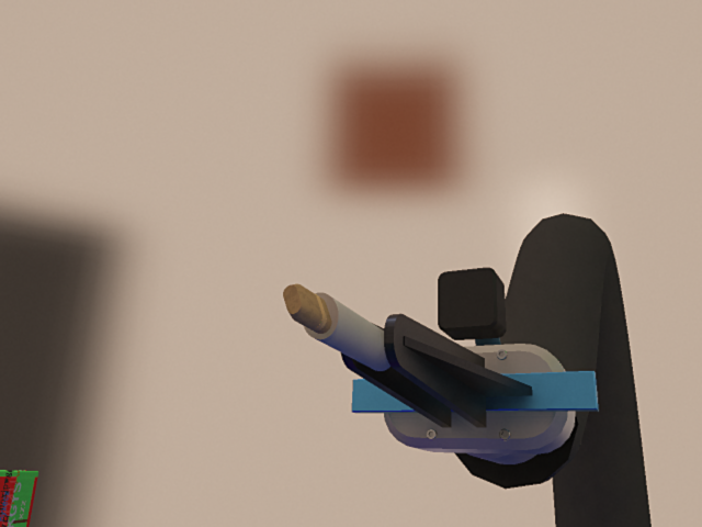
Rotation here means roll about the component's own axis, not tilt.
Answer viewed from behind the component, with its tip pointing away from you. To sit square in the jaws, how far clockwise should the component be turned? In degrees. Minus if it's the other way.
-24
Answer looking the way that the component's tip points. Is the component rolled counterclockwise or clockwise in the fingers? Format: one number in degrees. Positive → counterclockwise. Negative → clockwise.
-24
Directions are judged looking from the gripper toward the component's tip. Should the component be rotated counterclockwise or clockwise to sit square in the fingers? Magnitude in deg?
24° counterclockwise
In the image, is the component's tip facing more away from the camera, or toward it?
Toward
